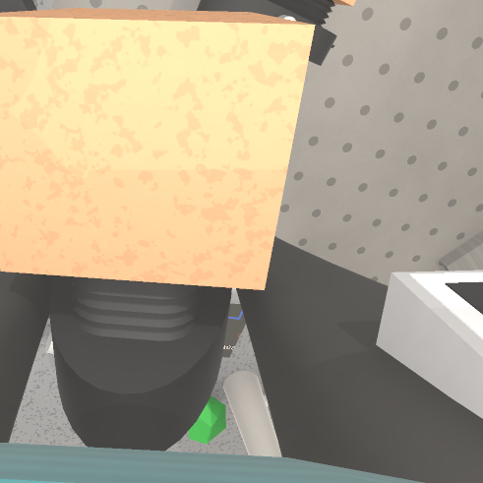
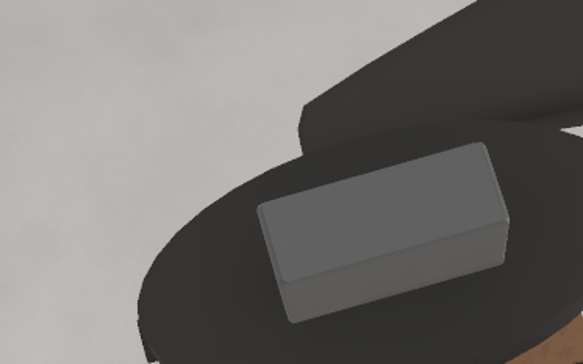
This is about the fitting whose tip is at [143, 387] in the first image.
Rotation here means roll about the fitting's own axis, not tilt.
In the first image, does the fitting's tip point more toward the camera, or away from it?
Away

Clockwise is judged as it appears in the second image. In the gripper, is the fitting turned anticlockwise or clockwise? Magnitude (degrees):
Anticlockwise, 4°

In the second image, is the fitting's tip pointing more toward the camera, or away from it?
Toward
